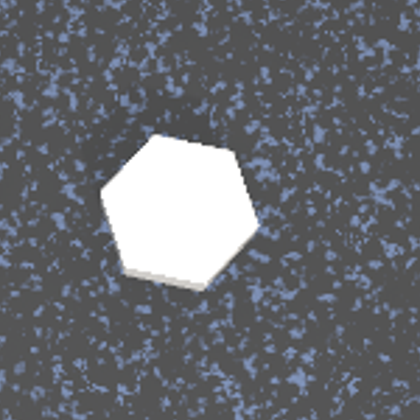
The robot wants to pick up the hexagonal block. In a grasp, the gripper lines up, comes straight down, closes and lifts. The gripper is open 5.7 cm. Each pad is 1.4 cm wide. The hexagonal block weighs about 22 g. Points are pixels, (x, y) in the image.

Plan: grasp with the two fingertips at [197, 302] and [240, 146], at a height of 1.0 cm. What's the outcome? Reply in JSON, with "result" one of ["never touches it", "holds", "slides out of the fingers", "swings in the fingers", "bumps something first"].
{"result": "holds"}
